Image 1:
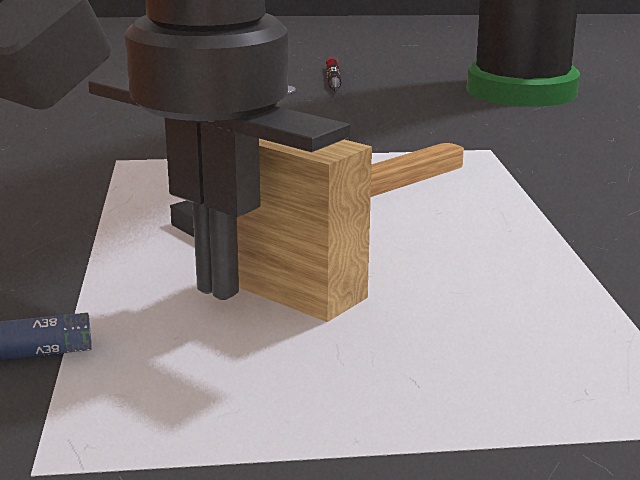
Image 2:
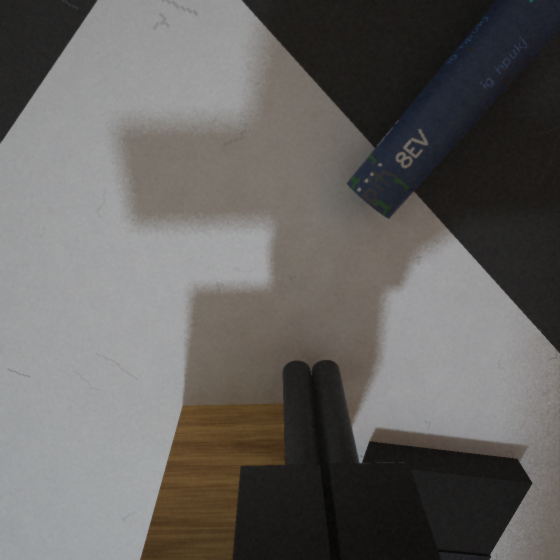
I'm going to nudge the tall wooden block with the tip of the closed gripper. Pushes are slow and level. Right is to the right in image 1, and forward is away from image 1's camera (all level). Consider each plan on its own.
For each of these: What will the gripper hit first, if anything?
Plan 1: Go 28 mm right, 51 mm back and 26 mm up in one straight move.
Nothing
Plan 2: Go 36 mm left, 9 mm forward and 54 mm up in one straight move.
Nothing
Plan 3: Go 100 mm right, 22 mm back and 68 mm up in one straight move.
The tall wooden block
